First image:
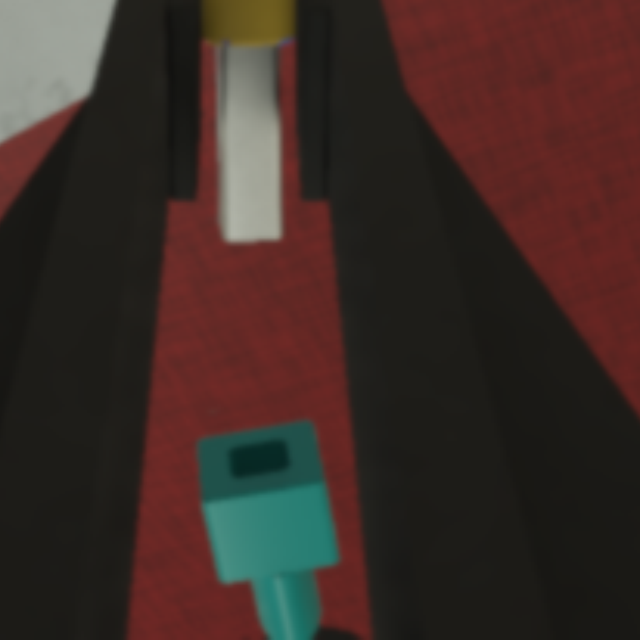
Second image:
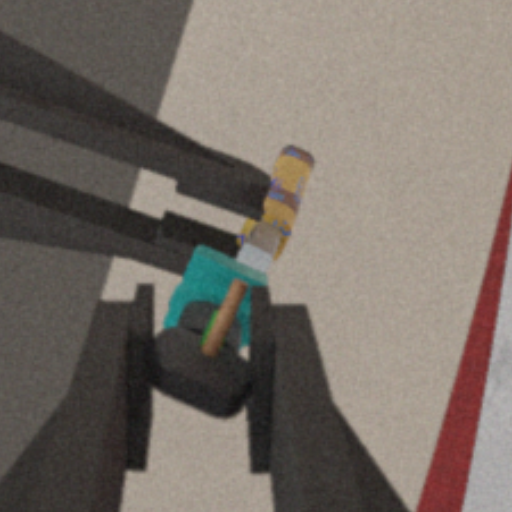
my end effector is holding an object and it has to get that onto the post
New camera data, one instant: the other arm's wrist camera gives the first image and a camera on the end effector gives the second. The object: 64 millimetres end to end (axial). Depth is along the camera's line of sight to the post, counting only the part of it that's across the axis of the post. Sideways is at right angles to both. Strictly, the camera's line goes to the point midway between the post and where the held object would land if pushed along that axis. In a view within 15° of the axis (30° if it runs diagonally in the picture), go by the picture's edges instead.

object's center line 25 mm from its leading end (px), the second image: (211, 324)
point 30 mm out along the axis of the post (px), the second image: (231, 312)
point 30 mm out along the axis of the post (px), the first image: (254, 476)

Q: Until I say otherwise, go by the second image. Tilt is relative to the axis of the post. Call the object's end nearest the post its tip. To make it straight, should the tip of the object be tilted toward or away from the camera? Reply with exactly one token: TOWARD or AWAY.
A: TOWARD

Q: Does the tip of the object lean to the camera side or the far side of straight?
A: It leans to the far side, by 9°.
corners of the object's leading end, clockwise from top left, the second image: (198, 243), (270, 275), (237, 345), (166, 313)
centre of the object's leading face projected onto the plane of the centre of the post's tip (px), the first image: (255, 240)
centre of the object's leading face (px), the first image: (258, 458)
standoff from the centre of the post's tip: 26 mm
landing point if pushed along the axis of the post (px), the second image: (237, 254)
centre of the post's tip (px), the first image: (250, 229)
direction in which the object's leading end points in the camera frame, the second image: [0.08, -0.08, 0.99]
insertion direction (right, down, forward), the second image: [0.18, -0.20, 0.96]
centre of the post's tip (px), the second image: (252, 263)

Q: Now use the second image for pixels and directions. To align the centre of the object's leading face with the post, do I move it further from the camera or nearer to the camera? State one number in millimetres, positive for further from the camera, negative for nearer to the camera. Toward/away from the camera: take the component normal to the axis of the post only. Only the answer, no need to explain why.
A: 0
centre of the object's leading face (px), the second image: (218, 294)

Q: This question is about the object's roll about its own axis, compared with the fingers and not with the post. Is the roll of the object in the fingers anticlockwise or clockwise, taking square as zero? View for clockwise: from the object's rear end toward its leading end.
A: clockwise
